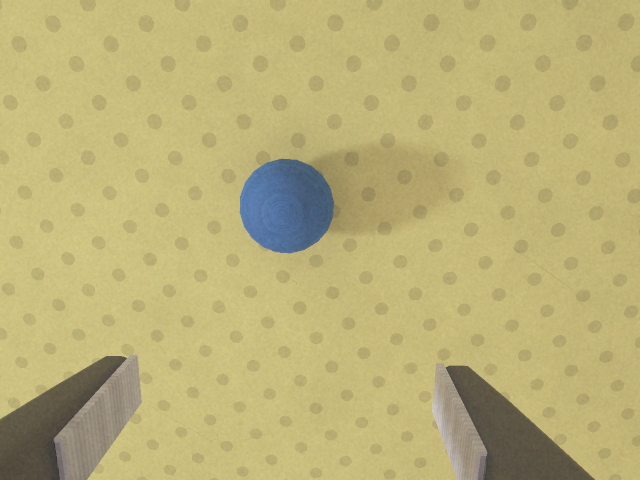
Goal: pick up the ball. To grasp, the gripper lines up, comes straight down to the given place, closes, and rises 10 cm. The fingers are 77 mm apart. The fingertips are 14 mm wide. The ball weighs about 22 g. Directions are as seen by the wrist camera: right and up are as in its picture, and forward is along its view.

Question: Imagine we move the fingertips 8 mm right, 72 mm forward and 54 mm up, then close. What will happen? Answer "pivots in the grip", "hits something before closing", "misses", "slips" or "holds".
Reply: holds
